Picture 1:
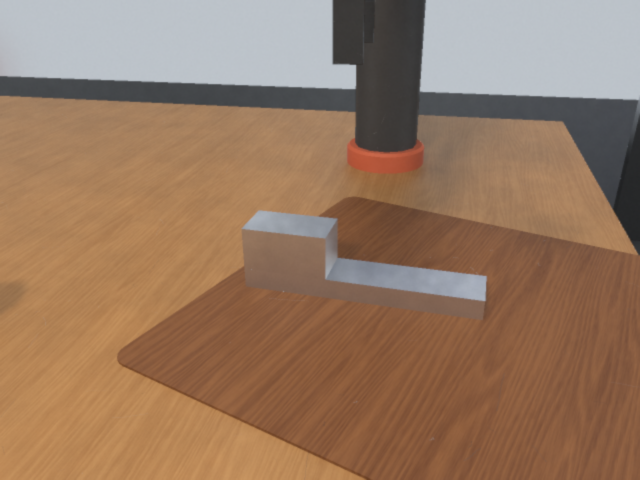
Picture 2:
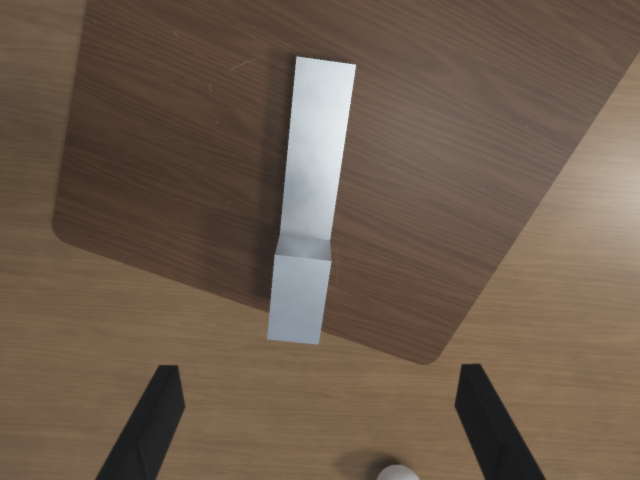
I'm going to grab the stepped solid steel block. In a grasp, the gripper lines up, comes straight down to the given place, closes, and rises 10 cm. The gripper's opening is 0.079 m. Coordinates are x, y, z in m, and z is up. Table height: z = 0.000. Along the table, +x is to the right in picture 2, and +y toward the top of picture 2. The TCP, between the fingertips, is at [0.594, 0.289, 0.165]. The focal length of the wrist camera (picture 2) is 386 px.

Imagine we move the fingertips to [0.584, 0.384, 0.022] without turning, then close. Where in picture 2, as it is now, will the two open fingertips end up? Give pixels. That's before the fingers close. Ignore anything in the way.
[225, 52] and [373, 51]

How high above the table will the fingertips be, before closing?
0.022 m

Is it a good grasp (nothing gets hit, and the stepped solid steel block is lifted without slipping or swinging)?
No
